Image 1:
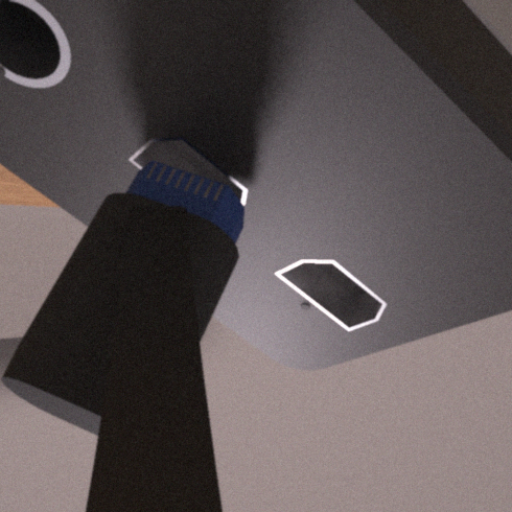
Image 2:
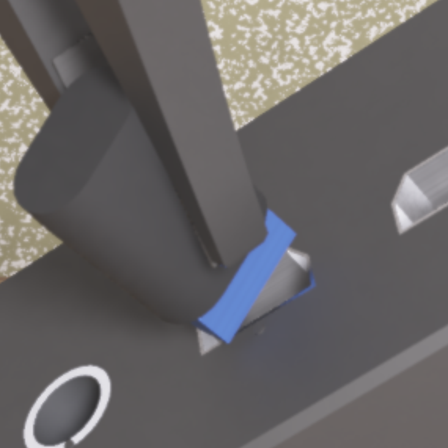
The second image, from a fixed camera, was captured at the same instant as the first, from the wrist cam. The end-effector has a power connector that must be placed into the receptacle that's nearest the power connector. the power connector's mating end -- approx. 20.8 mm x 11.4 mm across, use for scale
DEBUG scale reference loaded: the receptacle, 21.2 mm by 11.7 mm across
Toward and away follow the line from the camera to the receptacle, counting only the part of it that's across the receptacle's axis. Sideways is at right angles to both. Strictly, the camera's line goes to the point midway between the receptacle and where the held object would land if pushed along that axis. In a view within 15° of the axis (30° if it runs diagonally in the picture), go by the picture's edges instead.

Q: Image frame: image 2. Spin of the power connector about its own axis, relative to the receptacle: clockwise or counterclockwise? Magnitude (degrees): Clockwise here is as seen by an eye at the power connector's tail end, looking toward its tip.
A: 37° counterclockwise
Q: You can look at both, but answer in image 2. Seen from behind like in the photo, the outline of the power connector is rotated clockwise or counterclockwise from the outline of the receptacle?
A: counterclockwise
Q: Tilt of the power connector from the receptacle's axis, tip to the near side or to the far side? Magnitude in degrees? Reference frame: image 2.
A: 11° to the far side
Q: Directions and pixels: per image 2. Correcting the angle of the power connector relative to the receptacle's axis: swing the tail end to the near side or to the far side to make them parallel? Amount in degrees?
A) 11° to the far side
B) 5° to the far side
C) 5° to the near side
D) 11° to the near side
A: A
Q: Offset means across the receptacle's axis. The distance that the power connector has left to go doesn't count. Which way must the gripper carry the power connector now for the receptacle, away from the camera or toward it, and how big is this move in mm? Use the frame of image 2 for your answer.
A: Toward the camera, 0.9 mm.
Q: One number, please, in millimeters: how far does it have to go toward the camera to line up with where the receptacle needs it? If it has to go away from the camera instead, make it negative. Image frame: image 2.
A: +0.9 mm
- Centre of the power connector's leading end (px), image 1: (191, 191)
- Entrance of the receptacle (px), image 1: (194, 180)
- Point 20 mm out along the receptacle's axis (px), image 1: (159, 261)
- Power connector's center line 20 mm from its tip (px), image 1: (143, 281)
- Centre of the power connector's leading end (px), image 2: (239, 279)
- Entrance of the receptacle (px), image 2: (253, 295)
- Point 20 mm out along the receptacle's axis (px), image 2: (180, 220)
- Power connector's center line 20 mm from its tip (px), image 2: (169, 220)
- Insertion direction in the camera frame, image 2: [0.58, 0.57, 0.59]
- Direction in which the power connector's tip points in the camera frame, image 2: [0.54, 0.42, 0.72]
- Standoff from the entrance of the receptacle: 0.36 cm
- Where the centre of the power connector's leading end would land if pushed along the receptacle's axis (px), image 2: (252, 292)
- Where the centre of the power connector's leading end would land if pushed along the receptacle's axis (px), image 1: (196, 177)
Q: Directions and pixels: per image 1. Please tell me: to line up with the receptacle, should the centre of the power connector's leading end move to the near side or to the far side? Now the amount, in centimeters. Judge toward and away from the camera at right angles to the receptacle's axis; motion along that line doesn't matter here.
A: 0.09 cm to the far side
